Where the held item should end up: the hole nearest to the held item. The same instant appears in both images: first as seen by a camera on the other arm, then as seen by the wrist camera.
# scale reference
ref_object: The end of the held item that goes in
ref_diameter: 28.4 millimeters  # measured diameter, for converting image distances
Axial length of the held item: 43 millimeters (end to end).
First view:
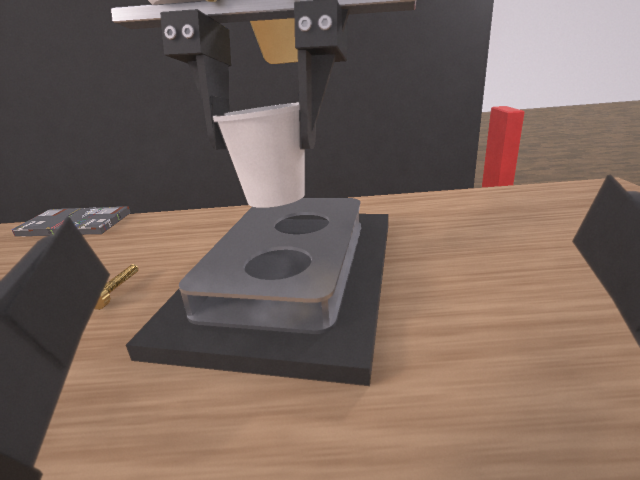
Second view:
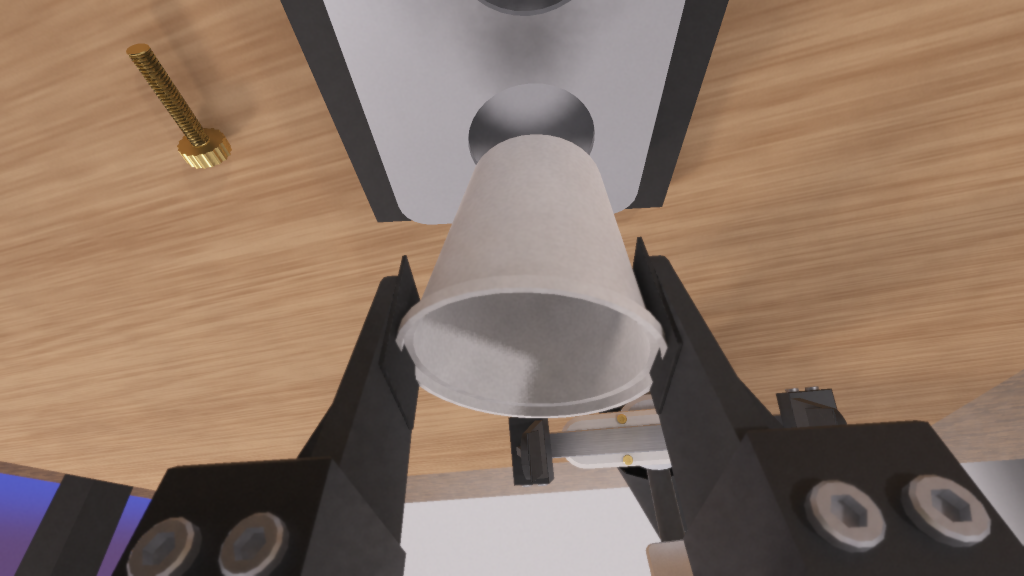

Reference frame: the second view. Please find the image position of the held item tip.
(535, 191)
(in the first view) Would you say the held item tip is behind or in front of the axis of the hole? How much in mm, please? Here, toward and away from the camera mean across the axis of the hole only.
behind, 10.1 mm
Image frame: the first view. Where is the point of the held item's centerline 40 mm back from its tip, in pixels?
(261, 115)
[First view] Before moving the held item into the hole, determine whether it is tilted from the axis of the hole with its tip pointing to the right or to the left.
right
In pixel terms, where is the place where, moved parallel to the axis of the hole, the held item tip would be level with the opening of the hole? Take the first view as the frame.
(283, 251)
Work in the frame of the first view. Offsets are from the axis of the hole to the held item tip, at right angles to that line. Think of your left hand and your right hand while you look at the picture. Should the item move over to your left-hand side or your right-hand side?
It should move over to the left-hand side.
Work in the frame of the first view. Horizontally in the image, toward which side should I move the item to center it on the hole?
The left.
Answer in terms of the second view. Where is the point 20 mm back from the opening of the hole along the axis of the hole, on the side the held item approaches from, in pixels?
(535, 194)
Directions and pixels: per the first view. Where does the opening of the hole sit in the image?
(277, 261)
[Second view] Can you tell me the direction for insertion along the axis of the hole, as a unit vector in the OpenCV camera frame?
[-0.02, -0.83, 0.55]
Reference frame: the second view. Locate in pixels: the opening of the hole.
(531, 143)
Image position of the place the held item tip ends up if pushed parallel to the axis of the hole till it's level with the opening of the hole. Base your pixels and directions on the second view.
(529, 108)
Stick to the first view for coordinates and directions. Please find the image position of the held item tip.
(276, 198)
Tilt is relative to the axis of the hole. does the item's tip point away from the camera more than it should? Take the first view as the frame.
no
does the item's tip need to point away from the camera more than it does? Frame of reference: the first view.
yes
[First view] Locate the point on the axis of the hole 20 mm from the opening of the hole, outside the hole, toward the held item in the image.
(273, 225)
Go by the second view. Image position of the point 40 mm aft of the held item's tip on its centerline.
(529, 354)
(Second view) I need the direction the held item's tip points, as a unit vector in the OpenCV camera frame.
[0.06, -0.81, 0.59]
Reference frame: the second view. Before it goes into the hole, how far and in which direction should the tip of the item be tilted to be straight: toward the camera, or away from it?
3.2° toward the camera
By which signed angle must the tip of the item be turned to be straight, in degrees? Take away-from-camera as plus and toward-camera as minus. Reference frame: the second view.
-3.2°
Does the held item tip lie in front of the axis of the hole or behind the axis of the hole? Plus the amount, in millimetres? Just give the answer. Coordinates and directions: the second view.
in front, 10.7 mm
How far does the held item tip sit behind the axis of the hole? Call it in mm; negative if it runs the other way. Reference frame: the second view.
-10.7
